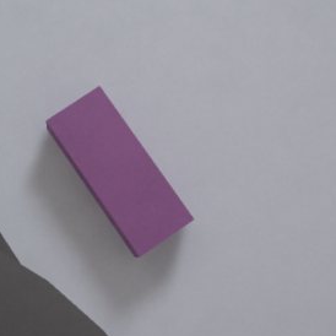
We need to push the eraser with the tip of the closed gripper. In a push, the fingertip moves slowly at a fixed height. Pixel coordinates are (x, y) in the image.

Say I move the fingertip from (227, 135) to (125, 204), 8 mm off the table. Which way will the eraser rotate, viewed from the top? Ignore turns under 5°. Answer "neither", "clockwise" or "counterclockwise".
clockwise
